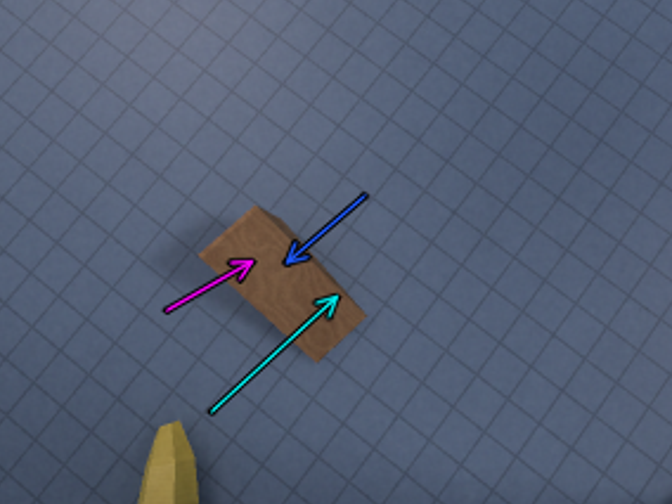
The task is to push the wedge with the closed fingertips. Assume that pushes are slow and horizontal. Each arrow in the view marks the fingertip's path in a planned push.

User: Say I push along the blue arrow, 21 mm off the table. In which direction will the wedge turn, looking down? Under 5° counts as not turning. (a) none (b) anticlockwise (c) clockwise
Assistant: a
